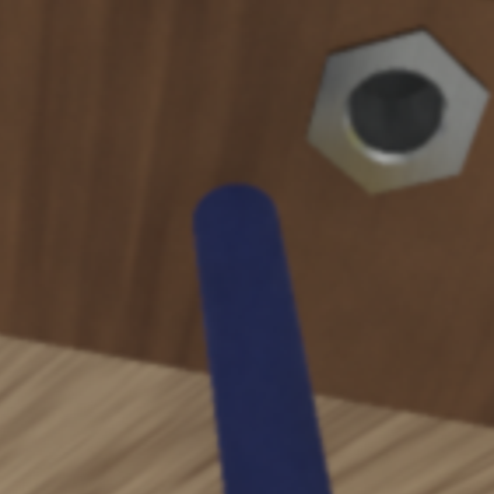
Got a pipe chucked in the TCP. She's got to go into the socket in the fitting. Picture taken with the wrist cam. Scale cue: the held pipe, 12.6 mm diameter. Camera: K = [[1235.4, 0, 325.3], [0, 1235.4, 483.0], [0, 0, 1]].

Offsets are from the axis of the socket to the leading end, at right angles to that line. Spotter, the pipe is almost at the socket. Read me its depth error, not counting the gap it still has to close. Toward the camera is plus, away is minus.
-14.1 mm

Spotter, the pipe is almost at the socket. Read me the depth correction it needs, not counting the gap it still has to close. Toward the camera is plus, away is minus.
+14.1 mm

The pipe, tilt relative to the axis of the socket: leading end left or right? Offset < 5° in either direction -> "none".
Left

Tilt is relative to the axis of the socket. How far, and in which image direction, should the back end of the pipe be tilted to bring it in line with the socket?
9° to the left
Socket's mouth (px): (396, 117)
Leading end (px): (235, 220)
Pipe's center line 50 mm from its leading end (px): (273, 469)
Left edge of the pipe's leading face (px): (192, 222)
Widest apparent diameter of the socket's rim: 94 px
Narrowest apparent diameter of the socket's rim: 83 px
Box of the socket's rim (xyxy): [349, 74, 443, 157]
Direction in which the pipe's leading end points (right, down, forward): [-0.14, -0.73, 0.67]
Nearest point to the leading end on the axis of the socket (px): (397, 143)
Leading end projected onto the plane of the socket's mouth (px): (238, 194)
